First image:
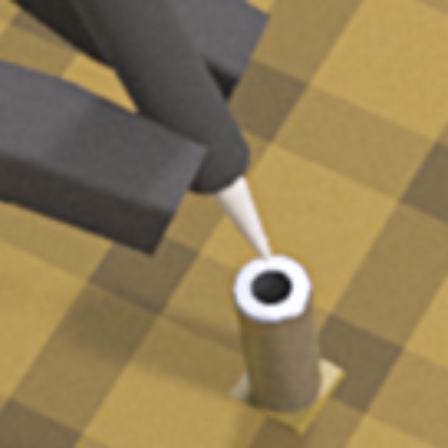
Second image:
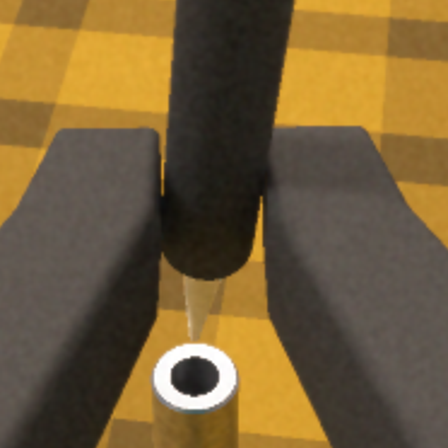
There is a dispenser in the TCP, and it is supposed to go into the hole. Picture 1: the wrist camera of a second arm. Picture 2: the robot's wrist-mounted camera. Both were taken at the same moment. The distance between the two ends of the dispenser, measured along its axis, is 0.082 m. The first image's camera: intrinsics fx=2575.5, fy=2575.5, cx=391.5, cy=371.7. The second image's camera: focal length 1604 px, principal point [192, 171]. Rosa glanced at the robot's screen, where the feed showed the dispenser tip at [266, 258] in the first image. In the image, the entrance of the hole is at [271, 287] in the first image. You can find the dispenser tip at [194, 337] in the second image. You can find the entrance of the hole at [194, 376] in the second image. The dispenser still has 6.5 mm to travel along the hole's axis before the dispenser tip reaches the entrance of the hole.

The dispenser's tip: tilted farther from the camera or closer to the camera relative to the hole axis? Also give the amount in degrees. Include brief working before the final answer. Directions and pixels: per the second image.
If it were straight, the dispenser would be seen about 39° from end-on
It's seen about 27° from end-on
Its back end leans 39 - 27 = 12° closer to the camera, so its tip points farther from the camera
Answer: farther, 12 deg

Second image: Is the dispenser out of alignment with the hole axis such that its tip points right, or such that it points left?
left

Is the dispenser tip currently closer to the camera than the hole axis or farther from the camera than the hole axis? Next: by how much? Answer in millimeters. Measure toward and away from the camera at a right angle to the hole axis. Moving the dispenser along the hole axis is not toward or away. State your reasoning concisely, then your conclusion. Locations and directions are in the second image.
The second image: tip at [194, 337], hole at [194, 376]
The first image: tip at [266, 258], hole at [271, 287]
Let g be the gap along the axis, d the offset away from the second image's camera, and s the offset to the right in the second image
s ≈ 0.0 mm
In the second image it looks 4.0 mm out along the axis: 0.62 g + 0.79 d = 4.0
In the first image it looks 3.5 mm out along the axis: 0.54 g - 0.39 d - 0.75 s = 3.5
Solving: g = 6.5 mm, d = 0.0 mm
Answer: 0.0 mm

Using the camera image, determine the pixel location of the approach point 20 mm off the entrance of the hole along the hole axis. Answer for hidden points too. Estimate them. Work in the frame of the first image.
[257, 194]

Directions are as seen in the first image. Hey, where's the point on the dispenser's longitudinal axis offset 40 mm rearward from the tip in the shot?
[152, 56]

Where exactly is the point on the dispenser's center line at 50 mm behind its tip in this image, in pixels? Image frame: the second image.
[229, 43]

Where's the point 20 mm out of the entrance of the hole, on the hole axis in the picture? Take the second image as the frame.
[193, 249]

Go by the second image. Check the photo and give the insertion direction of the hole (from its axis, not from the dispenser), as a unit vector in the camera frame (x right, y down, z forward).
[0.01, 0.71, 0.70]

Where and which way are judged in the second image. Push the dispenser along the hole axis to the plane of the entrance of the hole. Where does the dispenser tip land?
[195, 376]

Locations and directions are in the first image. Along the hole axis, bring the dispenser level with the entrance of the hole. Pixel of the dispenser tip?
[271, 287]

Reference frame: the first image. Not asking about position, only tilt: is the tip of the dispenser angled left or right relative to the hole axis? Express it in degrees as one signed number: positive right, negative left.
13

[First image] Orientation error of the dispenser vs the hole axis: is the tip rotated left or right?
right

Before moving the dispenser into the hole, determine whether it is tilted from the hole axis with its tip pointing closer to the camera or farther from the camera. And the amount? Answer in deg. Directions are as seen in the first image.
closer, 3 deg

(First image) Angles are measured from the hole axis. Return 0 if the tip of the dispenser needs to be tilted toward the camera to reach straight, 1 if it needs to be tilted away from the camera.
1
